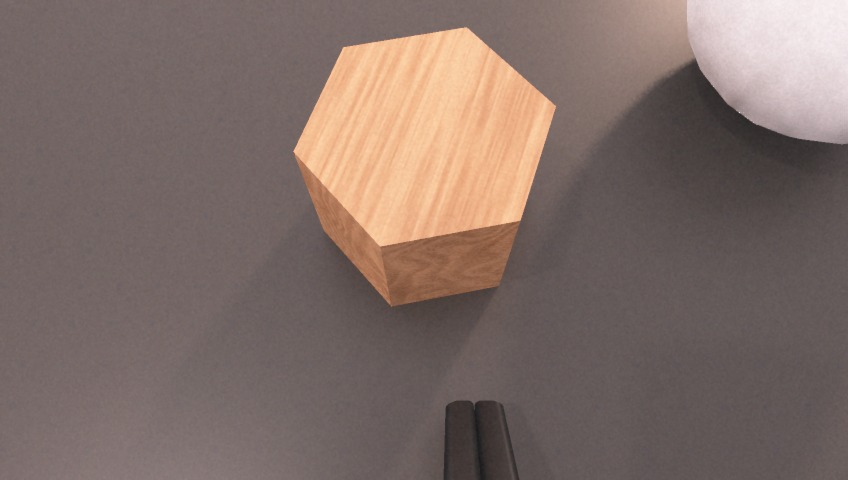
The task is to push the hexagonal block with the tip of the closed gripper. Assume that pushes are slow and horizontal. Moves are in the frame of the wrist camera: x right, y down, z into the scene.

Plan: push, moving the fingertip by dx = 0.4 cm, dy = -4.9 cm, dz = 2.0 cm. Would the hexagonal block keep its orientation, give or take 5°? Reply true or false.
false

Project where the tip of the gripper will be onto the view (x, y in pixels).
(484, 192)

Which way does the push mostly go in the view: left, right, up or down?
up

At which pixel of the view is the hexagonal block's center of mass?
(426, 175)

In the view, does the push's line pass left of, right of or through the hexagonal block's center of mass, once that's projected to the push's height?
Right of it

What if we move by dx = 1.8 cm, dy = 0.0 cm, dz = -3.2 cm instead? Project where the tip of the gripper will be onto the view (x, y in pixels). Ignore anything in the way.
(595, 461)

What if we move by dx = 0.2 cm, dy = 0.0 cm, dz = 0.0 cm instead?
(485, 409)
